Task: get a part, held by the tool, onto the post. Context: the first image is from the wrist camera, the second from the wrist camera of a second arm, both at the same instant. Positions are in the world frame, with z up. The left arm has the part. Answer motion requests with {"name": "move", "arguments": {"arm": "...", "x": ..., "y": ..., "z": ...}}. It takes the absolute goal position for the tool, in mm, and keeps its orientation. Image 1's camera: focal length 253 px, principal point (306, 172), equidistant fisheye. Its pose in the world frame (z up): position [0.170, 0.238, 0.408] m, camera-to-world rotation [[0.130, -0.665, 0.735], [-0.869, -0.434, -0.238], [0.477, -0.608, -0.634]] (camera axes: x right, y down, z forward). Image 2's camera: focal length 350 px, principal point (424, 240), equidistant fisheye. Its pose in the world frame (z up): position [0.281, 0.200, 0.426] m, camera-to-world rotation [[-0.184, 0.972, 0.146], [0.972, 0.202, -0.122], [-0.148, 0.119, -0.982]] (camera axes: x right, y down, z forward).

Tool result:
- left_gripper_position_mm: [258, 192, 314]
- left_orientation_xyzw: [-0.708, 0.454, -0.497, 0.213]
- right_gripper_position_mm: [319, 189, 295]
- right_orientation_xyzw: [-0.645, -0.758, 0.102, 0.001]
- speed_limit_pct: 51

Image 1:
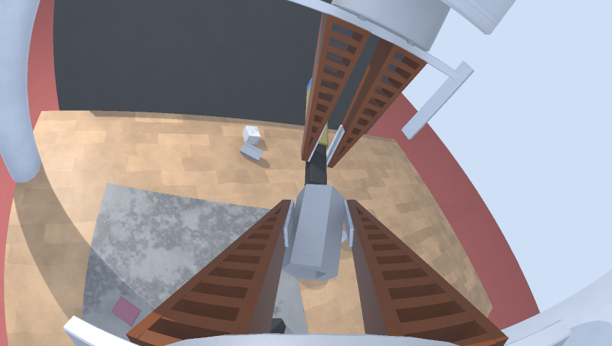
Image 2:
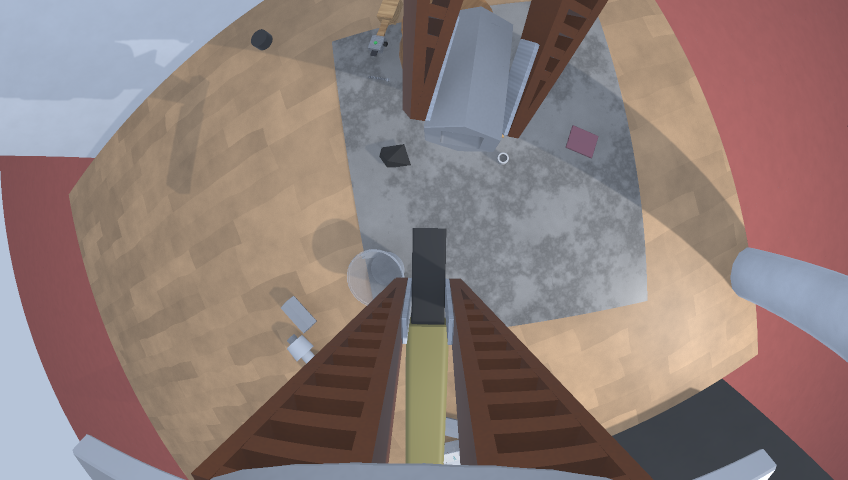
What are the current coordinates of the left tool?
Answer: [258, 192, 314]

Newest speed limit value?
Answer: 51%
